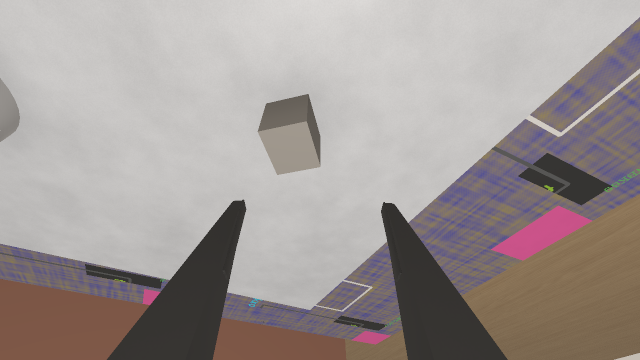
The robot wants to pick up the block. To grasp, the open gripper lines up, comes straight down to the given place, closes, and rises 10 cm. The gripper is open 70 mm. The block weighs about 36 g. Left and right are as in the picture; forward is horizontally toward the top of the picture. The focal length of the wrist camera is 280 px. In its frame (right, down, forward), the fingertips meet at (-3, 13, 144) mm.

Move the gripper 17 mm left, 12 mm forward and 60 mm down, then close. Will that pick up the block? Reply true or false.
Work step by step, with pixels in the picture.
Open fingertips: (234, 122) and (343, 125)
Their height above the table: 25 mm
Way in: clear.
The fingers overlap it by 12 mm from their tips.
Width at the pads: 32 mm
Once gripped, the pads press on it about 5° from head-on.
Weight: about 36 g
Center of mass: (292, 134), 14 mm horizontally from the middle of where it's gripped
The pads can hold that.
Answer: true
